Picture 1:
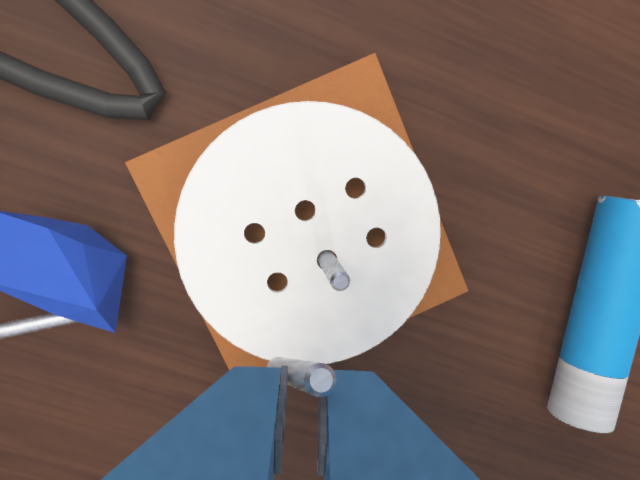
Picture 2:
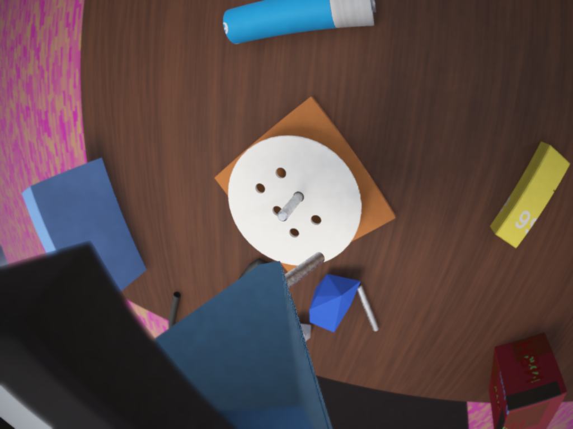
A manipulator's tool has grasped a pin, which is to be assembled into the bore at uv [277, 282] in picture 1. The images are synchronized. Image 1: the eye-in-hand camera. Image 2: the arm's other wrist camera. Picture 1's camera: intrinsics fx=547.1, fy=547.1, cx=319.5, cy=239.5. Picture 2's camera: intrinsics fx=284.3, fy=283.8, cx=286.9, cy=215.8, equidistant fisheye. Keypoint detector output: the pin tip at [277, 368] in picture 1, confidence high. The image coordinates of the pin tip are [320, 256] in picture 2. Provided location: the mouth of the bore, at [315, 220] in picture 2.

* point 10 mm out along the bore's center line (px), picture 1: [278, 292]
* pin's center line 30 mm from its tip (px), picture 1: [309, 376]
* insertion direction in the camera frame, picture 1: [-0.11, -0.16, 0.98]
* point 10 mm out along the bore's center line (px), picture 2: [310, 229]
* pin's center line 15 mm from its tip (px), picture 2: [295, 275]
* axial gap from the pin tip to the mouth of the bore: 0.032 m
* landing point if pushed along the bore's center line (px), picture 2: [335, 220]
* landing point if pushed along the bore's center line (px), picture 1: [273, 318]

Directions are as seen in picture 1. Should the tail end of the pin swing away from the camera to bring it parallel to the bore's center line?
yes

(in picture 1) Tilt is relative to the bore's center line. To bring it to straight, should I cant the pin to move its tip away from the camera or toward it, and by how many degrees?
Tip toward the camera, 19°

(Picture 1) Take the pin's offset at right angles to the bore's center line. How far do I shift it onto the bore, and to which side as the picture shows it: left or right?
2 mm to the right

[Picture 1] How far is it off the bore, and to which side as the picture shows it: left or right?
2 mm to the left

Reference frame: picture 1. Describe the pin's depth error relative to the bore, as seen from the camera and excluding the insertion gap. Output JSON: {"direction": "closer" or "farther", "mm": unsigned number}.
{"direction": "farther", "mm": 9}

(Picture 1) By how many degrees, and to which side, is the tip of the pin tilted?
9° to the left

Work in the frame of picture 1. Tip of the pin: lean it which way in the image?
Right

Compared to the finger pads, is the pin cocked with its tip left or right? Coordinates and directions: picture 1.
left
